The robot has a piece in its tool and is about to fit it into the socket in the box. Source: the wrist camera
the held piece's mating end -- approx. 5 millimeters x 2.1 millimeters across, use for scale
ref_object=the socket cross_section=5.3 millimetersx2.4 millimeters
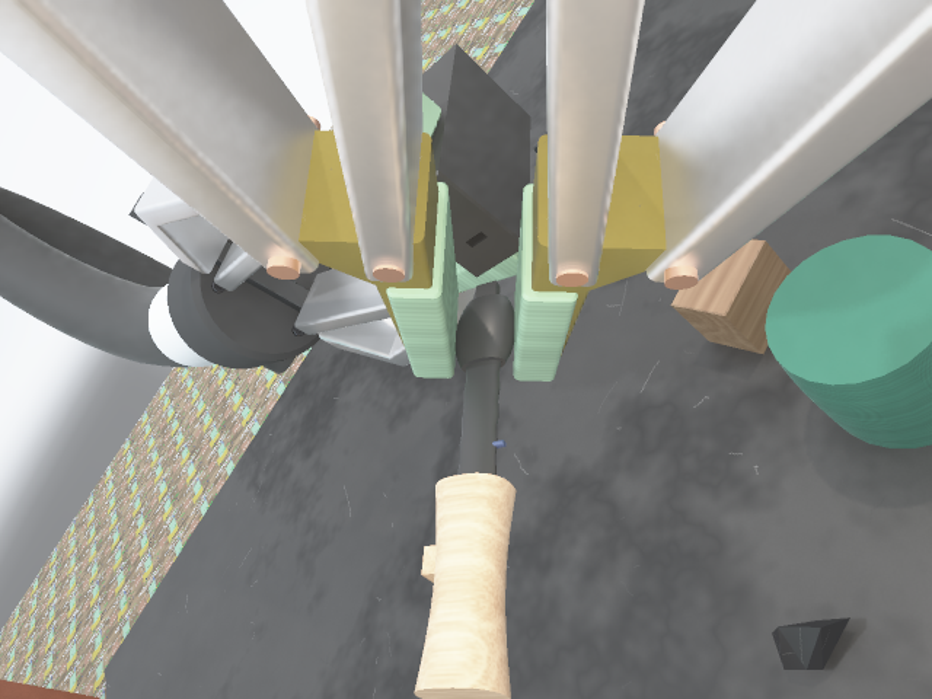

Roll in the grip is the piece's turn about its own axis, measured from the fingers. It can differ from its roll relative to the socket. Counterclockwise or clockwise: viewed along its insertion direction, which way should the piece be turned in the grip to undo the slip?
It should be turned clockwise in the grip.
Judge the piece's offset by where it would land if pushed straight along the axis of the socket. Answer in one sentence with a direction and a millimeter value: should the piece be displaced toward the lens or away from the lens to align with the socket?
It should be displaced 1 mm toward the lens.
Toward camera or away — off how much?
1 mm away from the camera.
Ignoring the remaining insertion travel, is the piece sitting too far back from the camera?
Yes.
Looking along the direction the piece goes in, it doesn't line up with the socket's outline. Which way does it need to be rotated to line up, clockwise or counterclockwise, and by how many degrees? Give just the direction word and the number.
counterclockwise 19
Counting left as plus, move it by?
3 mm
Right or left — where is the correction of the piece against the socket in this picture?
Left
